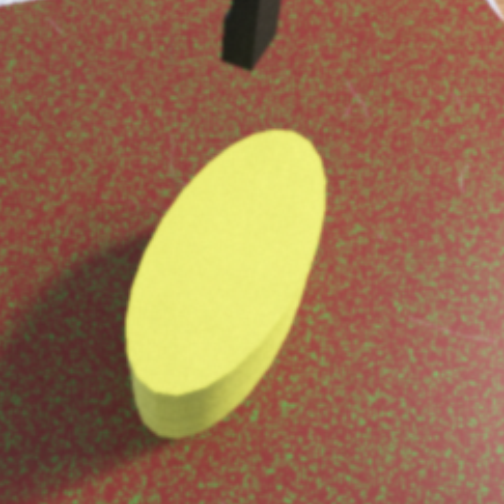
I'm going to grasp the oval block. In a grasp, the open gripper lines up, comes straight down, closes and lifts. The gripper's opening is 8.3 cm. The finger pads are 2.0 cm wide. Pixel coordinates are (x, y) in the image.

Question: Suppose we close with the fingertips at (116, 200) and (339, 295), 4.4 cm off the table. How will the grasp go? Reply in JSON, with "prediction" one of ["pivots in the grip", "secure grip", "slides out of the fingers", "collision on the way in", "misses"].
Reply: {"prediction": "misses"}
